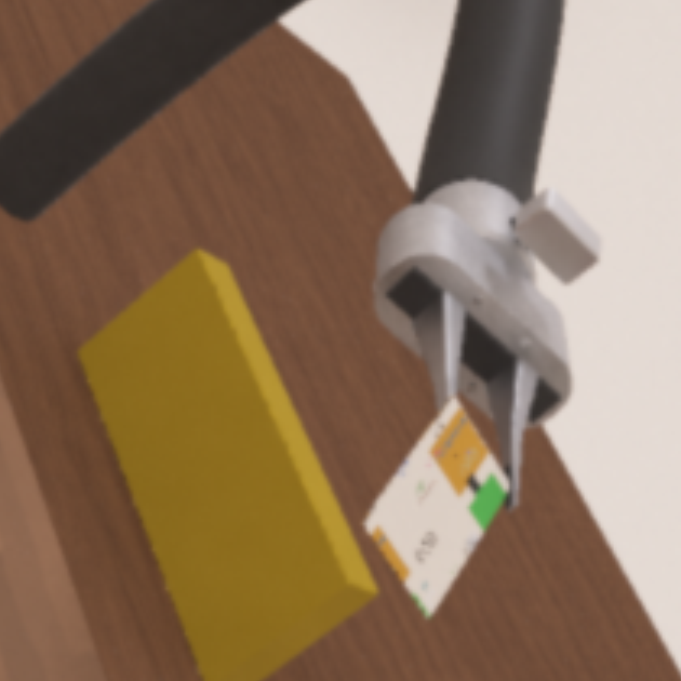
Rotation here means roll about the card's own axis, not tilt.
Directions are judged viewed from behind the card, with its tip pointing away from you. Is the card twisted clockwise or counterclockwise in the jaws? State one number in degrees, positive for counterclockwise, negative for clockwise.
12

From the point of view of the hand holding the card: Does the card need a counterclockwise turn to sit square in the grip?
No

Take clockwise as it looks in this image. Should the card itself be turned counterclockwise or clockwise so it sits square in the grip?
Counterclockwise

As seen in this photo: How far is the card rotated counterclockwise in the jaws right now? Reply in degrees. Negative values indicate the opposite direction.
-12
